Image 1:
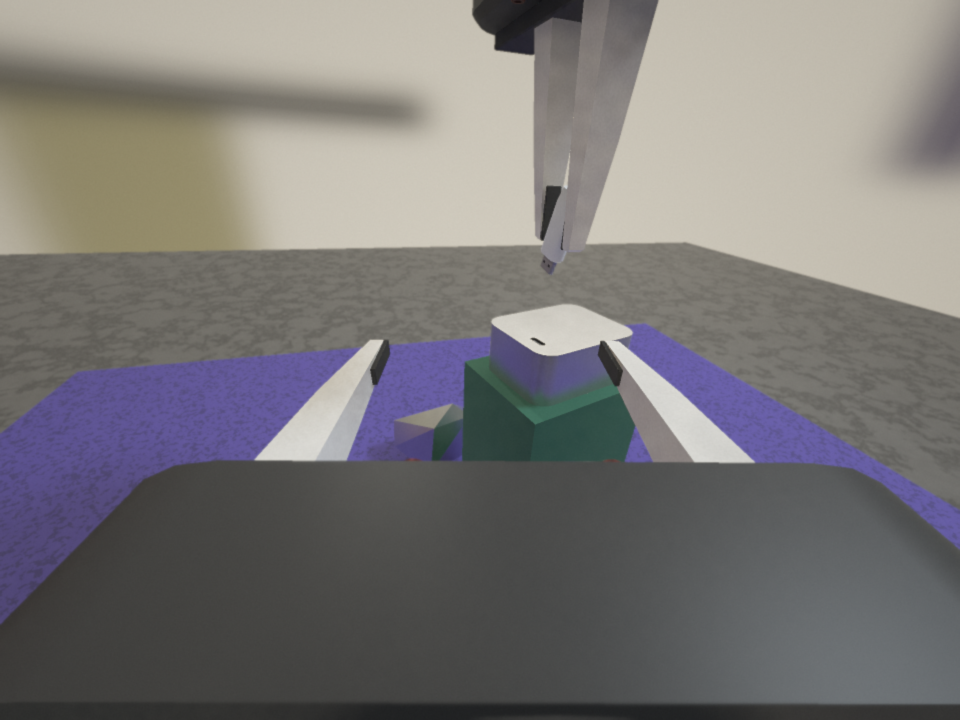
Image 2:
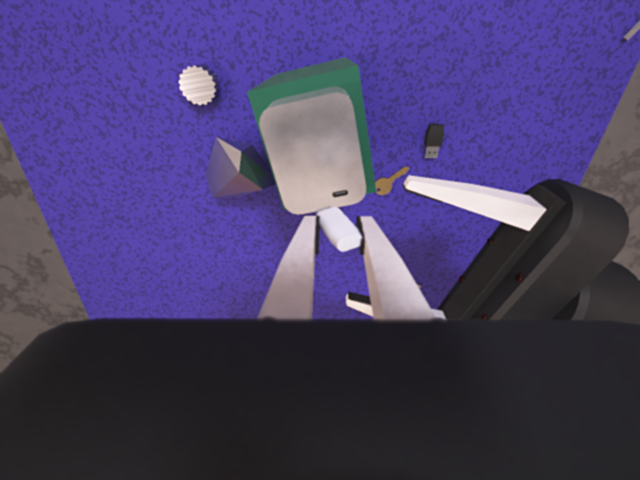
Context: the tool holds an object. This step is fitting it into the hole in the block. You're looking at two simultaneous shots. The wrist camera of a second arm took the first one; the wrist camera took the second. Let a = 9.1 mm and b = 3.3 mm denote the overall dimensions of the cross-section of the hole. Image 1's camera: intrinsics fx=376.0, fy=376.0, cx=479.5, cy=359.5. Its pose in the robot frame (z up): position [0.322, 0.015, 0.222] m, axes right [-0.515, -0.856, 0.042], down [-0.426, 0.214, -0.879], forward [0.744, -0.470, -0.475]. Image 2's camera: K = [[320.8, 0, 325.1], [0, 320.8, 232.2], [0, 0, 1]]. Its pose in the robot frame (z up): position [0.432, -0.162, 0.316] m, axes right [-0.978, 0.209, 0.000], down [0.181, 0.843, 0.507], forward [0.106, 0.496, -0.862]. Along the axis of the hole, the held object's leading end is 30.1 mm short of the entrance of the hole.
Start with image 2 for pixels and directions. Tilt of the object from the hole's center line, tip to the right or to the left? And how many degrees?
left, 17°
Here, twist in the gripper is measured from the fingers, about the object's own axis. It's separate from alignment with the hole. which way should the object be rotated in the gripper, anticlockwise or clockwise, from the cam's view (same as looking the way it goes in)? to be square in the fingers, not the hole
clockwise
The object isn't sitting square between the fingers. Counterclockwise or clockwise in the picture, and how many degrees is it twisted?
Counterclockwise, 12°
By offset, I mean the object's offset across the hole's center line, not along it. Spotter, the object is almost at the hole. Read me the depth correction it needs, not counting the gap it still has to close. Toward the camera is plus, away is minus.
-5.3 mm
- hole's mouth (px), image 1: (537, 341)
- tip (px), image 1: (546, 270)
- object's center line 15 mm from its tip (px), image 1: (557, 238)
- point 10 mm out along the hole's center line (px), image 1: (540, 321)
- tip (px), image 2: (323, 209)
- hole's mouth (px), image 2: (340, 193)
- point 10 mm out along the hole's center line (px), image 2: (340, 201)
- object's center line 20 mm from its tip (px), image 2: (337, 227)
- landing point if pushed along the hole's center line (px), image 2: (323, 185)
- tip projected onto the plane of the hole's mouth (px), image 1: (538, 332)
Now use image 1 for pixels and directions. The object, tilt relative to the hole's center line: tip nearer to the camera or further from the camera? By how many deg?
further, 13°
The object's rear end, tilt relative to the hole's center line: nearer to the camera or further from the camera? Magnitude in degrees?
nearer, 13°
